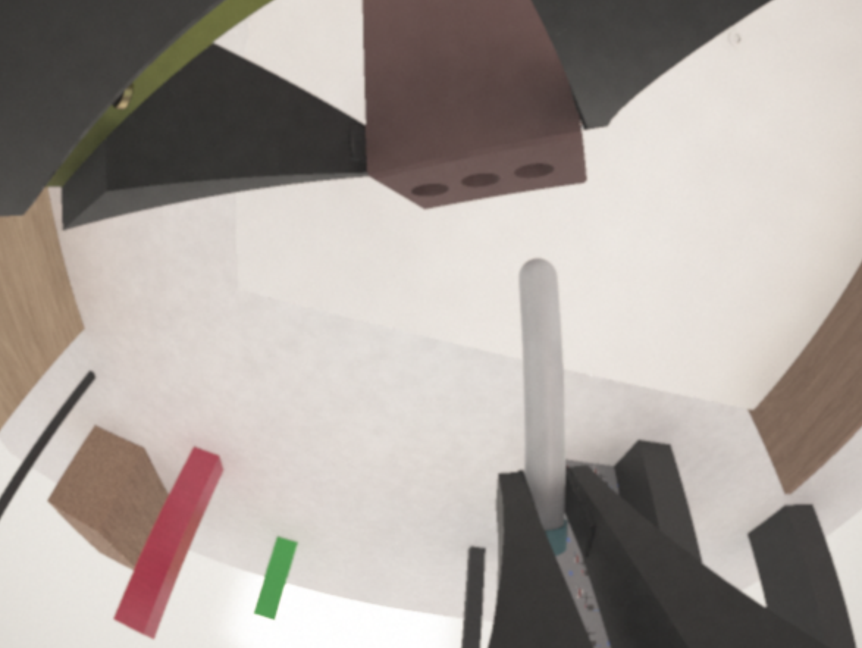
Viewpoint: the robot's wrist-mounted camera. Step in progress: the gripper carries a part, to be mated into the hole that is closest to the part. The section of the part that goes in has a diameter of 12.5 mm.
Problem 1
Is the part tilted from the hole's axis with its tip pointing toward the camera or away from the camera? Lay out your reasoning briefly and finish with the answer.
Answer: If it were straight, the part would be seen about 81° from end-on
It's seen about 76° from end-on
Its back end leans 81 - 76 = 5° toward the camera, so its tip points away from the camera
Answer: away
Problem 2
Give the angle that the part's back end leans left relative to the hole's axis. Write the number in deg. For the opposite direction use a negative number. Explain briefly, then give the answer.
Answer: Tip at (536, 258)
50 mm back along its center line: (544, 421)
If it were straight, that would be at (548, 418)
The difference has a component of 4.0 px left
At about 3.23 px/mm, that's 4.0 / 3.23 = 1.2 mm
Its back end leans asin(1.2 / 50) = 1° that way, so its tip points right
Answer: +1
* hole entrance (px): (534, 171)
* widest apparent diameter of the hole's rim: 40 px
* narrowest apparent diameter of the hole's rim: 14 px
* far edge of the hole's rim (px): (535, 177)
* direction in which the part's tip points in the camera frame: [-0.02, -0.99, 0.15]
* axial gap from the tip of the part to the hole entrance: 29.3 mm
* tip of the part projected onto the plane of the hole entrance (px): (524, 170)
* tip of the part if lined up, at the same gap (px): (546, 258)
